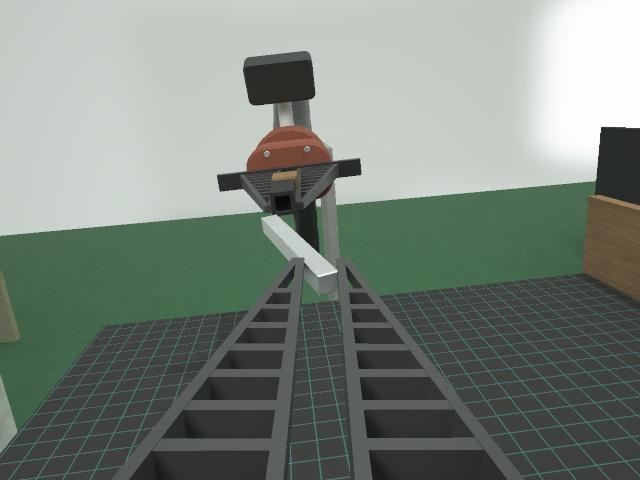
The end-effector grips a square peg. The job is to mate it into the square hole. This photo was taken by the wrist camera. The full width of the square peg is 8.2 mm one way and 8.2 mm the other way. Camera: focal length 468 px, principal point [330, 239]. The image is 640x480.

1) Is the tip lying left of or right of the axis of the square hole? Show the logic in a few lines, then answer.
Tip at [269, 223], square hole at [282, 203]
Gap along the axis ≈ 20.7 mm
Pushed straight in, it lands at [272, 214]
Its miss has a component of 11.2 px left
Scale that way ≈ 1.76 px/mm
Offset = 11.2 / 1.76 = 6.4 mm
=> Left
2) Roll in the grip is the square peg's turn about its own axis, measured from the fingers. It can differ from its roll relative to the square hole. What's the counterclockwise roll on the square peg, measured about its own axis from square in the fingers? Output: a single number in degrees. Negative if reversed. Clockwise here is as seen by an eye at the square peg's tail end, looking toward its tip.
7
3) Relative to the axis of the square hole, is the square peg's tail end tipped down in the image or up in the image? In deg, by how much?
Down, 2 degrees
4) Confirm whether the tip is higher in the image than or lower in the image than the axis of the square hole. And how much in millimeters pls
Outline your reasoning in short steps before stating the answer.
Tip at [269, 223], square hole at [282, 203]
Gap along the axis ≈ 20.7 mm
Pushed straight in, it lands at [272, 214]
Its miss has a component of 10.3 px down in the image
Scale that way ≈ 1.71 px/mm
Offset = 10.3 / 1.71 = 6.0 mm
=> Lower, 6.0 mm
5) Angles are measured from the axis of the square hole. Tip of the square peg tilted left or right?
Left
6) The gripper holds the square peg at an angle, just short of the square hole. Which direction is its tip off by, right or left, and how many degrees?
Left, 19 degrees
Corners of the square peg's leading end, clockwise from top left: [261, 218], [275, 215], [277, 228], [263, 231]
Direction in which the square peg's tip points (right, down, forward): [-0.38, -0.30, 0.88]
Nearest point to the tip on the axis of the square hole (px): [281, 211]
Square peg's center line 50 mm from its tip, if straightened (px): [261, 252]
